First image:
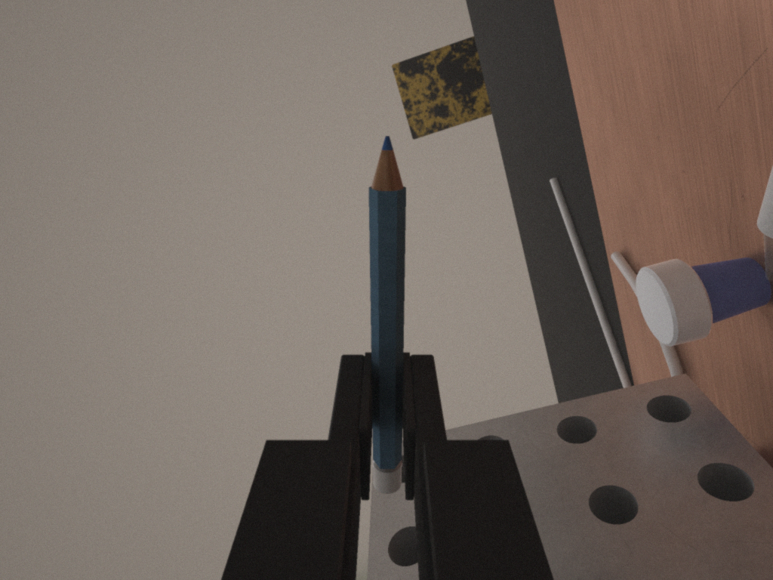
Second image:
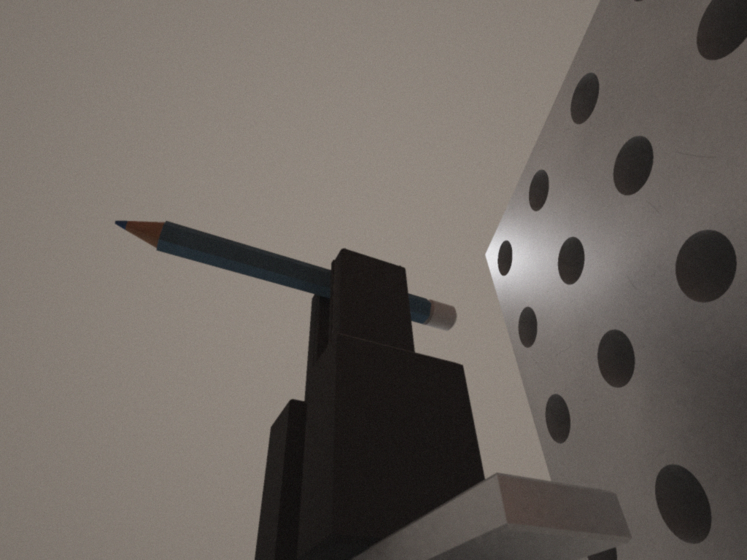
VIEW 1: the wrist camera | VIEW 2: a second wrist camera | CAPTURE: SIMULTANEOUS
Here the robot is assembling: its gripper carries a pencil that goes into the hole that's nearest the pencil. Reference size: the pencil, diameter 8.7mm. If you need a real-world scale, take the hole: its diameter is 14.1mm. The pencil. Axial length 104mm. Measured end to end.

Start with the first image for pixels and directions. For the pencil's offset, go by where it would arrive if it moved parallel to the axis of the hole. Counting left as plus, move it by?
1.7 mm
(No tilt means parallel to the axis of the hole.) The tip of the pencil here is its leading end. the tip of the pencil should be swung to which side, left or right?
right
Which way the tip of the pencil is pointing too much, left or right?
It points too much to the left.
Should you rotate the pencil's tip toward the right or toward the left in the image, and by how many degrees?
Toward the right, 17.0°
